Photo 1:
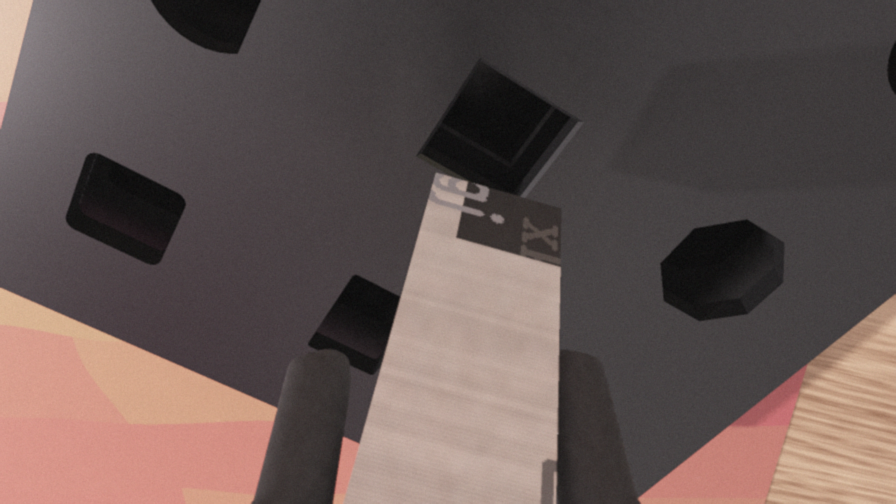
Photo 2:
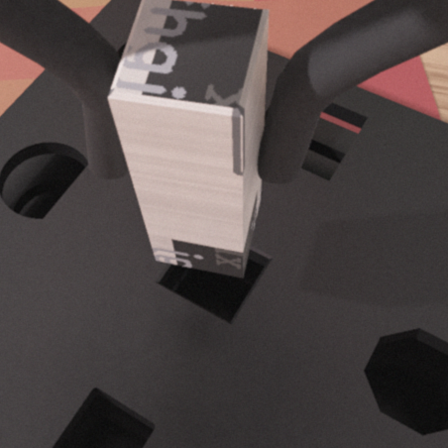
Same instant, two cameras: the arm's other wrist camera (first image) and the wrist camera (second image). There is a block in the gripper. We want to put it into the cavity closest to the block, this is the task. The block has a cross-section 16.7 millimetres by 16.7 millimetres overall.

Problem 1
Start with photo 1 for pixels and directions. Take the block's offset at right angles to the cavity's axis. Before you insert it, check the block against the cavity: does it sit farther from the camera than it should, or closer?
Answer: Farther
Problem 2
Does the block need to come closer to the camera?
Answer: Yes.
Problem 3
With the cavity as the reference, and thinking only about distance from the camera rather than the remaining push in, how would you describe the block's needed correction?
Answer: Closer to the camera
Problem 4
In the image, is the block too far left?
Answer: Yes
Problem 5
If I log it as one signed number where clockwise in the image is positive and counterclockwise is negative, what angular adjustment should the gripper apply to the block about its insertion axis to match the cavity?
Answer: 17°
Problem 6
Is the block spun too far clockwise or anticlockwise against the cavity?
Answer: anticlockwise
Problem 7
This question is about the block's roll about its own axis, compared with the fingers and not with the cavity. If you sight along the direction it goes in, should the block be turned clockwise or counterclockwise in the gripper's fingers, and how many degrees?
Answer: Counterclockwise, 14 degrees
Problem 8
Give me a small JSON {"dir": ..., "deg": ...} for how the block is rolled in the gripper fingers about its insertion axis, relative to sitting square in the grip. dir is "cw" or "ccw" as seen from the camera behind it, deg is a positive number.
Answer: {"dir": "cw", "deg": 14}
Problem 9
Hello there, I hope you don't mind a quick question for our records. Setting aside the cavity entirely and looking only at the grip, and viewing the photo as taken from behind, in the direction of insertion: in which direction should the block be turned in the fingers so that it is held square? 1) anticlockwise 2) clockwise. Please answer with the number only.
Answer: 1
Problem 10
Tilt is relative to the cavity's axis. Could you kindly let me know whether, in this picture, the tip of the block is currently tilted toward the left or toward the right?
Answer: The tip is tilted toward the right.
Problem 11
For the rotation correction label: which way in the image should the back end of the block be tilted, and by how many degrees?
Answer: Right, 6°
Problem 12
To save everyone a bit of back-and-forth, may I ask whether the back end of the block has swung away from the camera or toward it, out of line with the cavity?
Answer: Away
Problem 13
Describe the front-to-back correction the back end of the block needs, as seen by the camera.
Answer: Leaning toward the camera
